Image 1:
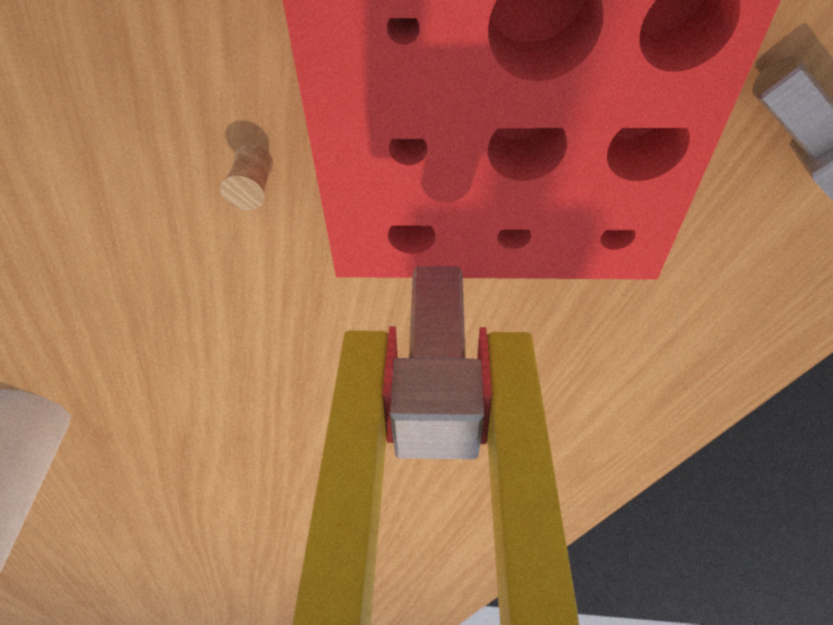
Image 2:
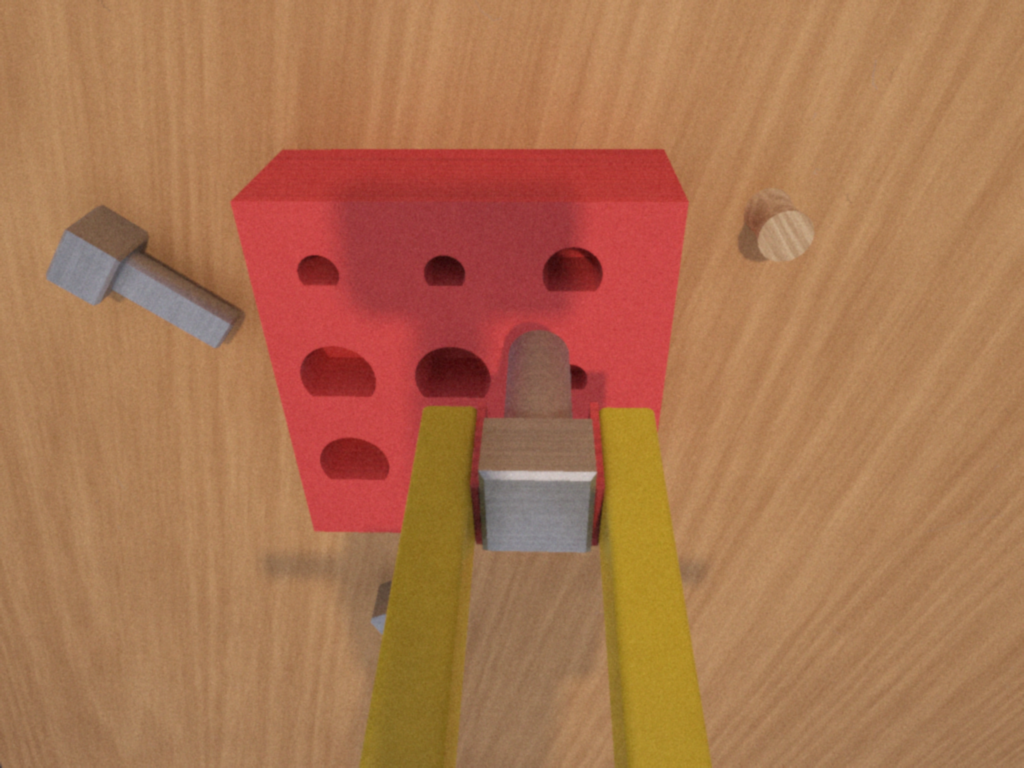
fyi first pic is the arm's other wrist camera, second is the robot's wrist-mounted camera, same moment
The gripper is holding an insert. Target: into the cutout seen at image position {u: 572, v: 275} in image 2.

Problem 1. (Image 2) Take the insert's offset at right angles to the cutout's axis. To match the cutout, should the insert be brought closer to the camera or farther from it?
Closer
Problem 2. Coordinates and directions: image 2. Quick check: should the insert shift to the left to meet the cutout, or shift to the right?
It should shift to the right.
